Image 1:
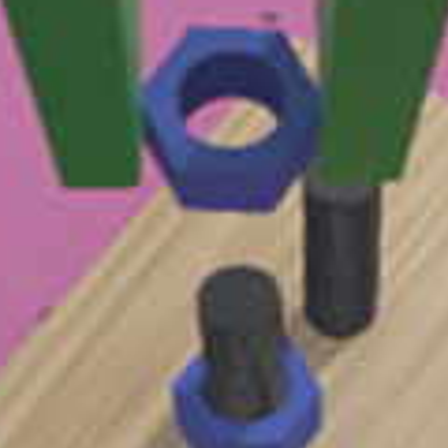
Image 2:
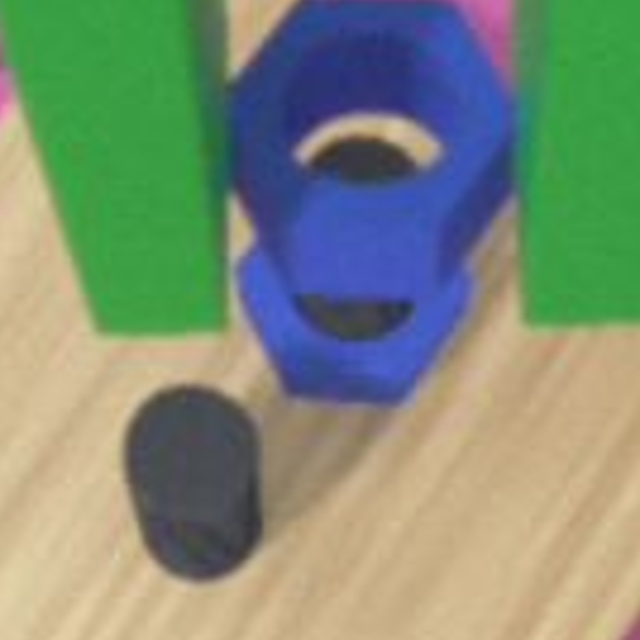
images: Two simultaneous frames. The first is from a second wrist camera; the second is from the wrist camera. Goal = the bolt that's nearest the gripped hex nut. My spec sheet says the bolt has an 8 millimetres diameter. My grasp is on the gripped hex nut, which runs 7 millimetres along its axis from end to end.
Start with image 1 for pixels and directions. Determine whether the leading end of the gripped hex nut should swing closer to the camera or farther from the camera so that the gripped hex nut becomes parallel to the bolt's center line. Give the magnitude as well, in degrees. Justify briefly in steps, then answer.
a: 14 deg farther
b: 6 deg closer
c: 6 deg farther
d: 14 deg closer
Leading end at (231, 144)
10 mm back along its center line: (230, 73)
If it were straight, that would be at (224, 48)
The difference has a component of 22.3 px closer to the camera
At about 9.26 px/mm, that's 22.3 / 9.26 = 2.4 mm
Its tail end leans asin(2.4 / 10) = 14° that way, so its leading end points farther from the camera
Final answer: d

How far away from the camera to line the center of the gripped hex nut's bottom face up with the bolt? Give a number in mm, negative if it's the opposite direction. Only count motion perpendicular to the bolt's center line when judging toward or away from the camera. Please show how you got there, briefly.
Image 1: leading end at (231, 144), bolt at (238, 295)
Image 2: leading end at (369, 187), bolt at (362, 199)
Let g be the gap along the axis, d the offset away from image 1's camera, and s the offset to the right in image 1
s ≈ 0.4 mm
In image 1 it looks 12.2 mm out along the axis: 0.64 g + 0.77 d = 12.2
In image 2 it looks 0.6 mm out along the axis: 0.32 g - 0.93 d - 0.16 s = 0.6
Solving: g = 14.1 mm, d = 4.1 mm
Final answer: -4.1
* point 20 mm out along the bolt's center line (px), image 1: (225, 128)
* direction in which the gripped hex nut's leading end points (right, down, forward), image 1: [0.04, 0.27, 0.96]
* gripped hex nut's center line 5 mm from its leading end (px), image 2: (368, 129)
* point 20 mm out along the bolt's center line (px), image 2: (377, 61)
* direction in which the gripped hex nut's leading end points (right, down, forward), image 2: [0.04, 0.27, 0.96]
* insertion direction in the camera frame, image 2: [-0.01, 0.04, 1.00]
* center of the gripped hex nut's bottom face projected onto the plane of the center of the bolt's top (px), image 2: (359, 272)
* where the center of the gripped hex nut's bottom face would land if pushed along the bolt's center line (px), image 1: (240, 259)

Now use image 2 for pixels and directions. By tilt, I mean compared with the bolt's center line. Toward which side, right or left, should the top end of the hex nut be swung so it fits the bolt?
right

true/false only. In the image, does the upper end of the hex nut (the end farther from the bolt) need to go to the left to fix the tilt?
false
